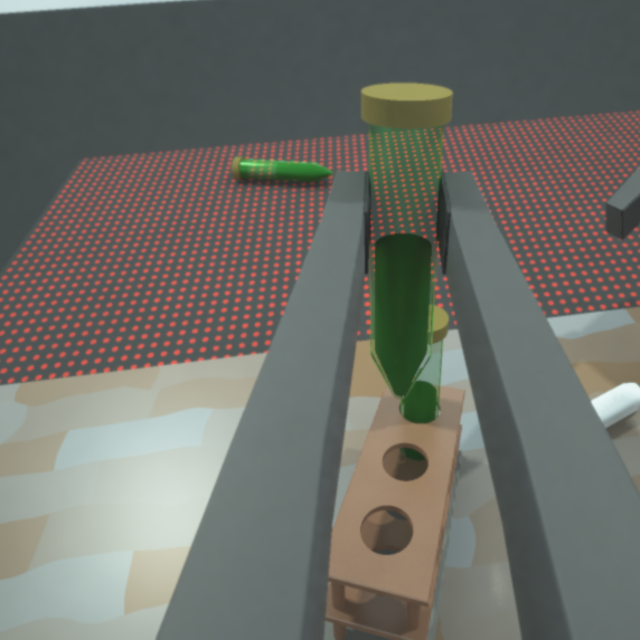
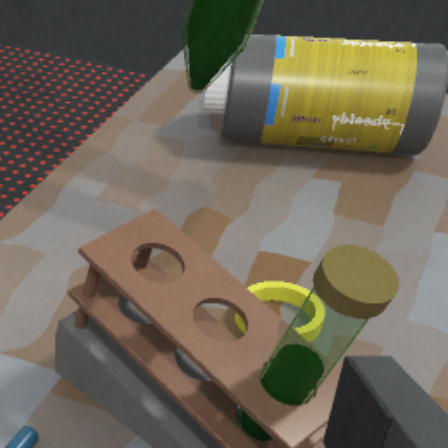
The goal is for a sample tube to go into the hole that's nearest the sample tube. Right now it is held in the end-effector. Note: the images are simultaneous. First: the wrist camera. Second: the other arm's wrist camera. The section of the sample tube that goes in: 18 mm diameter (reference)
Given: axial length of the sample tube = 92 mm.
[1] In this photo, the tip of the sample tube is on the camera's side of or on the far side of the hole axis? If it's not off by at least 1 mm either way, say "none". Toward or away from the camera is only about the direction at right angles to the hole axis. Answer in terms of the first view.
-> camera's side
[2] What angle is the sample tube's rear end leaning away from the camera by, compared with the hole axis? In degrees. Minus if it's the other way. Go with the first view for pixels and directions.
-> 0
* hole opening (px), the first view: (386, 529)
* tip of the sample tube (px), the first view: (400, 393)
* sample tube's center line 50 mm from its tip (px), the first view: (403, 248)
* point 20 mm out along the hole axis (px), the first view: (387, 490)
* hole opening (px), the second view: (158, 262)
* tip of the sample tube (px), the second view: (196, 89)
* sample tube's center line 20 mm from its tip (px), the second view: (218, 22)
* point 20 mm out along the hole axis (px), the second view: (173, 220)
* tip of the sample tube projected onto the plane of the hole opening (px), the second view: (139, 259)
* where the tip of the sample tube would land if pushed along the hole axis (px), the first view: (396, 544)
